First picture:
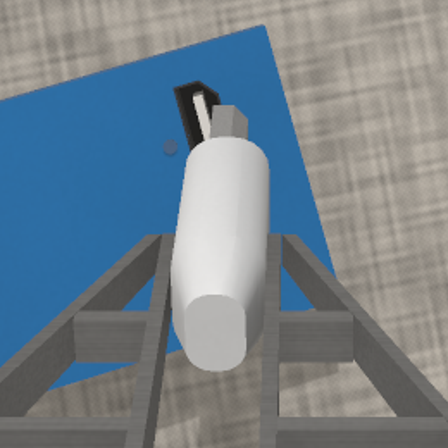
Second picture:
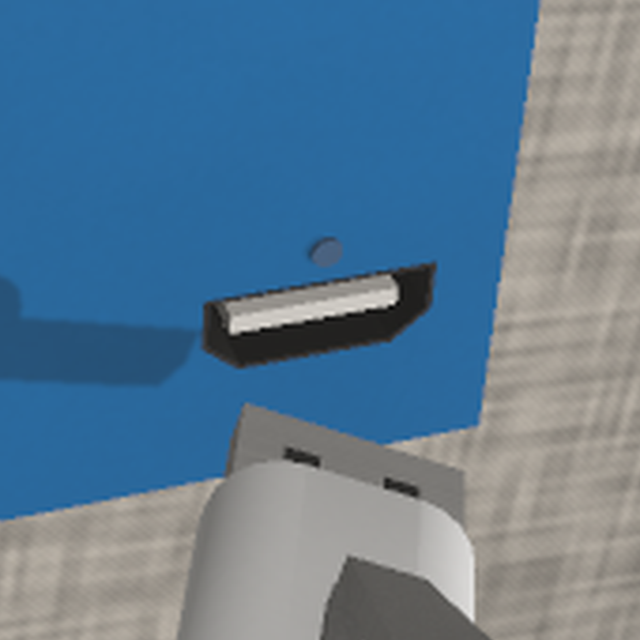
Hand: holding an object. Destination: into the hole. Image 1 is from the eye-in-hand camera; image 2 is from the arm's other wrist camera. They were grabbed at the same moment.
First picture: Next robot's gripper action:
Swing the object's rear end 3.1 deg right and 25.8 deg up in the image, pivoting on its tip. Turn it 15.2 deg counterclockwise, as seen from its rear end. Move the object 3.2 mm left and 1.0 mm up in the image. Then guide it straight in.
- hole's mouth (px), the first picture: (207, 135)
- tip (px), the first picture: (231, 150)
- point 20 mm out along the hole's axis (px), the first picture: (206, 152)
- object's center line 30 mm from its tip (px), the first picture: (218, 300)
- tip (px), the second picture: (343, 465)
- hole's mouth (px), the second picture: (318, 318)
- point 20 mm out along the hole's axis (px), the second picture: (436, 536)
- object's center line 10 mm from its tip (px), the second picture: (334, 560)
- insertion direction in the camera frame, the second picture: [-0.39, -0.49, 0.78]
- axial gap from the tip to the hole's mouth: 10.2 mm
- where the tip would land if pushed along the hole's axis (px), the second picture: (288, 358)
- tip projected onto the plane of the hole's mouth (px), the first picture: (230, 142)
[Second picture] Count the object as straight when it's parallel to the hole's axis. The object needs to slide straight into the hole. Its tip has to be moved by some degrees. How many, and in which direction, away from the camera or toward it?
20.1 degrees, toward the camera.
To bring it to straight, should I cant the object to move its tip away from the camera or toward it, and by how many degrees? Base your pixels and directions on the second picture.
Tip toward the camera, 20.1°
